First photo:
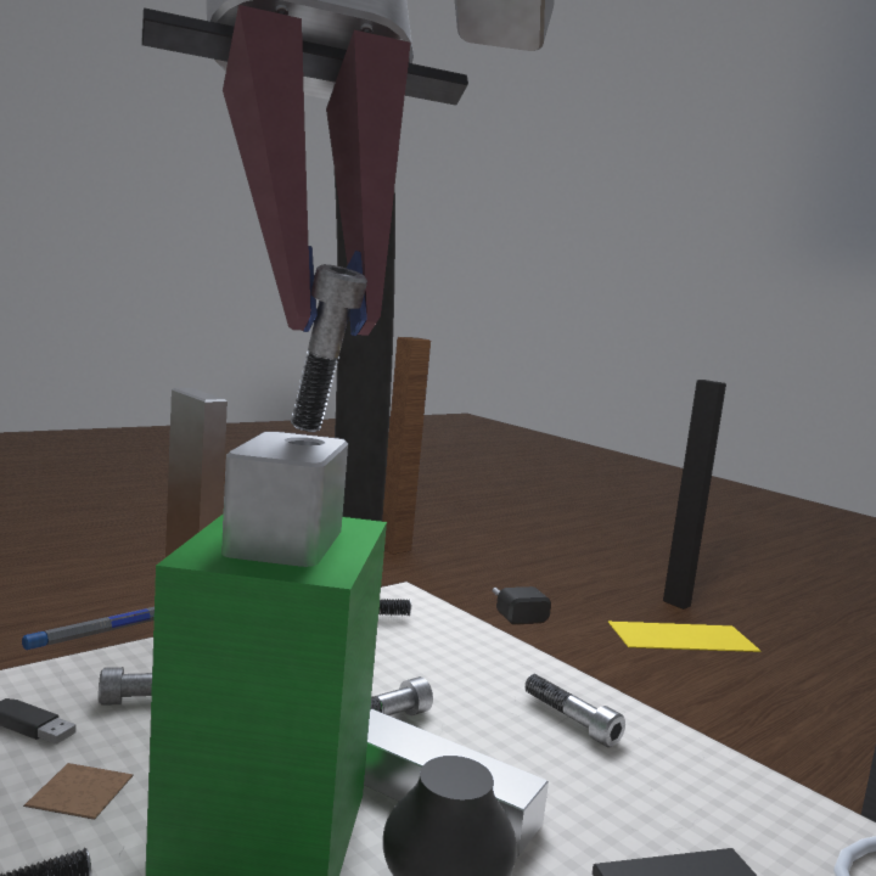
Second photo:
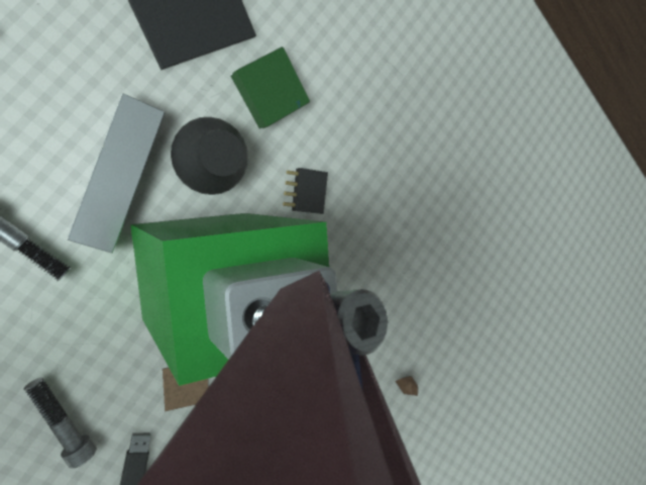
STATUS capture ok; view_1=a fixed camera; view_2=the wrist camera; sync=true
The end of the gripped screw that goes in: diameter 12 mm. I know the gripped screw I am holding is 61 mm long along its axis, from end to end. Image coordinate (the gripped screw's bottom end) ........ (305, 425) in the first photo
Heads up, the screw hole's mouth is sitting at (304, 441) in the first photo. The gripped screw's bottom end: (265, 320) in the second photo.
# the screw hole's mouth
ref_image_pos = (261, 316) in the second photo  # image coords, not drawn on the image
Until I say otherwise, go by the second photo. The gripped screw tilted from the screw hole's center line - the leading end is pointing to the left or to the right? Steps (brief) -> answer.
Leading end at (265, 320)
50 mm back along its center line: (343, 321)
If it were straight, that would be at (326, 360)
The difference has a component of 20.1 px to the right
At about 2.98 px/mm, that's 20.1 / 2.98 = 6.7 mm
Its tail end leans asin(6.7 / 50) = 8° that way, so its leading end points to the left
Answer: Left
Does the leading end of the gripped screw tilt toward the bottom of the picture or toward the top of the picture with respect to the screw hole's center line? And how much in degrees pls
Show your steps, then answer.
Leading end at (265, 320)
50 mm back along its center line: (343, 321)
If it were straight, that would be at (326, 360)
The difference has a component of 33.9 px toward the top of the picture
At about 3.28 px/mm, that's 33.9 / 3.28 = 10.3 mm
Its tail end leans asin(10.3 / 50) = 12° that way, so its leading end points toward the bottom of the picture
Answer: Down, 12°
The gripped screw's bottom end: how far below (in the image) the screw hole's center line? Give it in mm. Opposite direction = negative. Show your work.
Leading end at (265, 320), screw hole at (261, 316)
Gap along the axis ≈ 6.0 mm
Pushed straight in, it lands at (260, 316)
Its miss has a component of 0.4 px toward the bottom of the picture
Scale that way ≈ 2.47 px/mm
Offset = 0.4 / 2.47 = 0.2 mm
Answer: 0.2
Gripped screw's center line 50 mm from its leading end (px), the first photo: (336, 299)
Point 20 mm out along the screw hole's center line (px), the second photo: (280, 328)
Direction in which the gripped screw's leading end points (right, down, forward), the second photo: [-0.57, 0.13, 0.82]
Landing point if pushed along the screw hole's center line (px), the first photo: (304, 441)
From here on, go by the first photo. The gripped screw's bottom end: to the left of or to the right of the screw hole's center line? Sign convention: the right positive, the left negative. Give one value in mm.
-0.1
